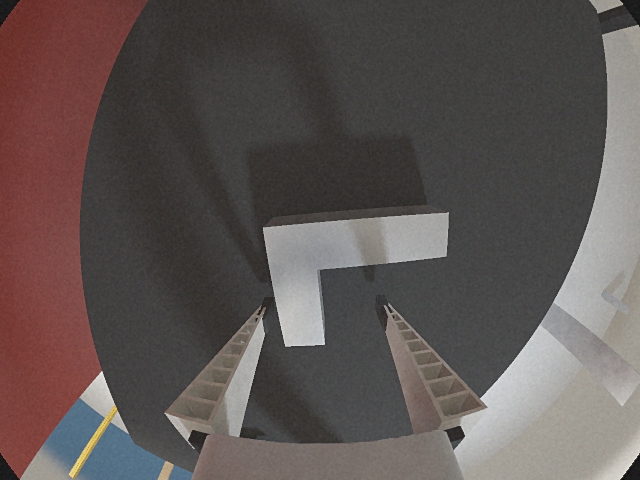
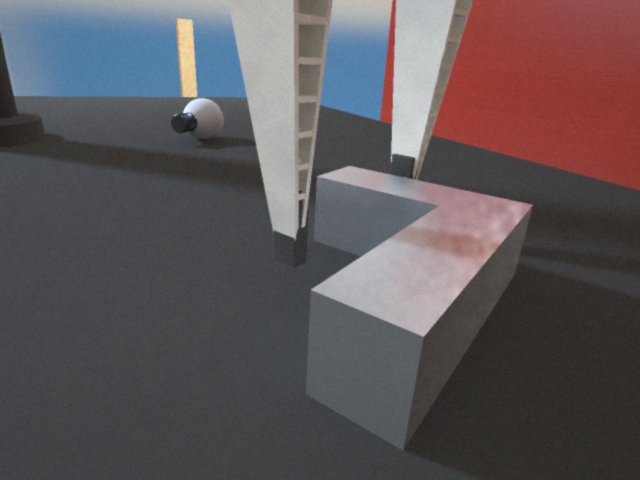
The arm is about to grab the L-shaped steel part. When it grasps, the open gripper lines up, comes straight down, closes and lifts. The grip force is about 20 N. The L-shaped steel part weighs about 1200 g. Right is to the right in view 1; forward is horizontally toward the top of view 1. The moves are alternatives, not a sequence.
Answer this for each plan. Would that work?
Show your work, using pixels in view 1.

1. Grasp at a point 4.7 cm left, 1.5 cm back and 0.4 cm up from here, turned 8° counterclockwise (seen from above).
Open fingertips: [219, 323] and [310, 316]
Their height above the table: 1.5 cm
Way in: a finger hits the L-shaped steel part at [319, 334].
Answer: No.

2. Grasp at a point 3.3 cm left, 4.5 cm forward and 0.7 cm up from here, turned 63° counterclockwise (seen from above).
Open fingertips: [254, 292] and [296, 192]
Their height above the table: 1.8 cm
Way in: clear.
The fingers overlap it by 1.3 cm from their tips.
They meet a corner or a slope.
That's too steep for friction to hold.
Answer: No.
